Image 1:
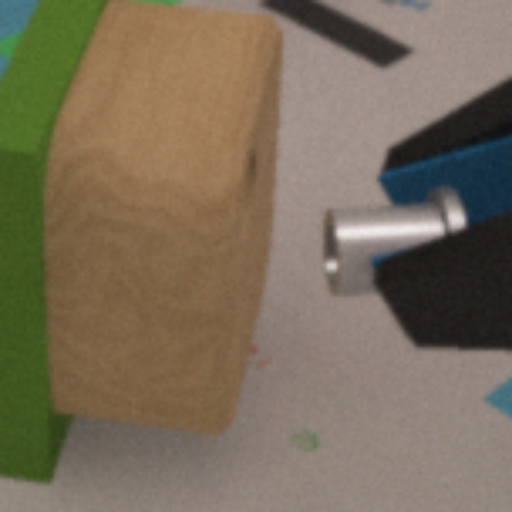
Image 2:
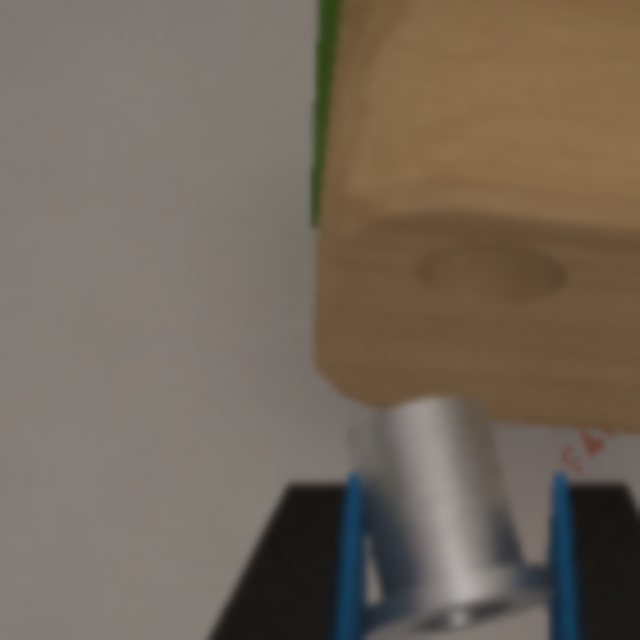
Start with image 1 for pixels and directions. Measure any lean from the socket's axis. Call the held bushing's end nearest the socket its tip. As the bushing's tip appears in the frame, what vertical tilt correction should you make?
Tip tilted up

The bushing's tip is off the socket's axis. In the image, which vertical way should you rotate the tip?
Up

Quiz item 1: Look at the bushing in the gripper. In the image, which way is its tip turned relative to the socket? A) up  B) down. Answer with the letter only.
B

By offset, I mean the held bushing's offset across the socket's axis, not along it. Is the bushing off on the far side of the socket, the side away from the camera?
No

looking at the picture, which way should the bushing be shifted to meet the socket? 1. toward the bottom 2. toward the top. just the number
2

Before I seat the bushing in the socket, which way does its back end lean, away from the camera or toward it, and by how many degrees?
Away from the camera, by 13.5 degrees.

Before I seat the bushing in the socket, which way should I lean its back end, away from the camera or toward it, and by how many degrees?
Toward the camera, by 13.5 degrees.

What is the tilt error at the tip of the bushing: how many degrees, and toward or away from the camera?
13.5° toward the camera
